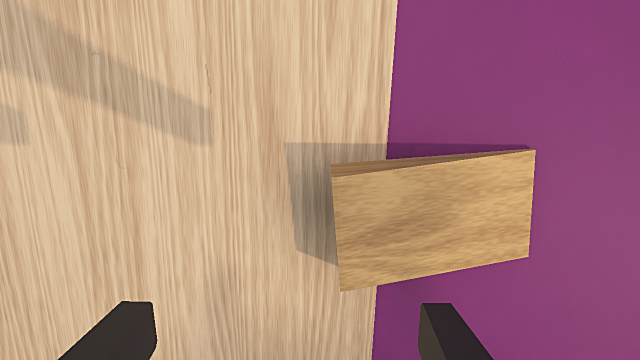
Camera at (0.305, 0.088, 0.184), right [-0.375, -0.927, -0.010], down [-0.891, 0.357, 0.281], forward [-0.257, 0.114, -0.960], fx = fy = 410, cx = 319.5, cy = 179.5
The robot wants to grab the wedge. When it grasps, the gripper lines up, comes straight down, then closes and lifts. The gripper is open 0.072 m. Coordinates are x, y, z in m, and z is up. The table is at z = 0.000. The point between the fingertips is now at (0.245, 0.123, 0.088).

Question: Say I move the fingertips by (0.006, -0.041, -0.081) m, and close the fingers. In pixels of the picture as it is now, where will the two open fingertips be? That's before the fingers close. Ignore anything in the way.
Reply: (300, 171) and (462, 172)

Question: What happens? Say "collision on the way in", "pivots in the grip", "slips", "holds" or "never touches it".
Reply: collision on the way in
